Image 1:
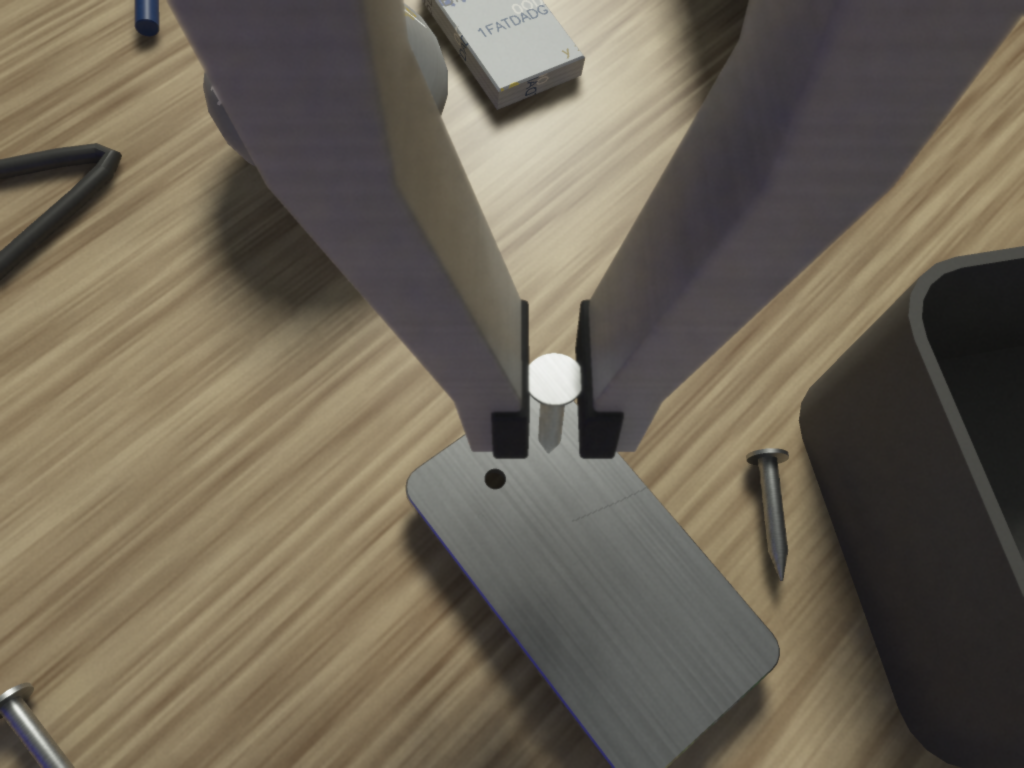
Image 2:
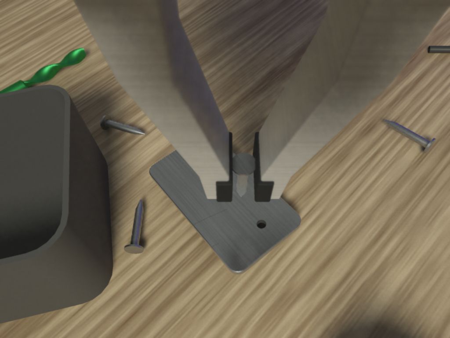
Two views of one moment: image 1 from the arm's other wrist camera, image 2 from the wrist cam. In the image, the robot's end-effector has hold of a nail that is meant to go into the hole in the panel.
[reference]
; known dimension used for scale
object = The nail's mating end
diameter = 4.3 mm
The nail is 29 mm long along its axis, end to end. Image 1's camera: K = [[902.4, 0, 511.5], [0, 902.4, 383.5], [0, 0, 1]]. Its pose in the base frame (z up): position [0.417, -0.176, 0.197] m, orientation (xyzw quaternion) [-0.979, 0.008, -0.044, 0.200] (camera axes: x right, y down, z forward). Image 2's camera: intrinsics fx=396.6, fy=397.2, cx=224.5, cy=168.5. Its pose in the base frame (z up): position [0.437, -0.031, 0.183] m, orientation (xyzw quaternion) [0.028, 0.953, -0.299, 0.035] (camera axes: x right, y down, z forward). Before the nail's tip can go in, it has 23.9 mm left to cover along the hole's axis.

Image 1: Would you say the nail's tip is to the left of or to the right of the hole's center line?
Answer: Right
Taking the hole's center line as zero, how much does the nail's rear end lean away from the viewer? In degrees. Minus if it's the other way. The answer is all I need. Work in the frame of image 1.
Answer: 4
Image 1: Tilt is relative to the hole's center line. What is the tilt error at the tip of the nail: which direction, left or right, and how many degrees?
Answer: Right, 6°
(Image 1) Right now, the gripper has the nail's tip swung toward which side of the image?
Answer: Right
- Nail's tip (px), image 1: (548,452)
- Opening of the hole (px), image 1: (495,478)
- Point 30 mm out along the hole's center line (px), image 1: (505,431)
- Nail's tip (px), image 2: (240,196)
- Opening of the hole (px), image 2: (261,224)
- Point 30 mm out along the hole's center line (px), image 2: (260,191)
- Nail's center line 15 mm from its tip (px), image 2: (242,180)
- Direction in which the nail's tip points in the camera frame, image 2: [0.00, 0.48, 0.87]
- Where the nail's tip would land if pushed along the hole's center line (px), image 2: (243,221)
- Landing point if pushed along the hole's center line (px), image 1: (535,488)
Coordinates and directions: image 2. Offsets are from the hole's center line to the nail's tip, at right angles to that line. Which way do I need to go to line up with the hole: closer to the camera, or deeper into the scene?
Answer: Closer to the camera.
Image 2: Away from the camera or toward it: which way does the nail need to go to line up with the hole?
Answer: toward
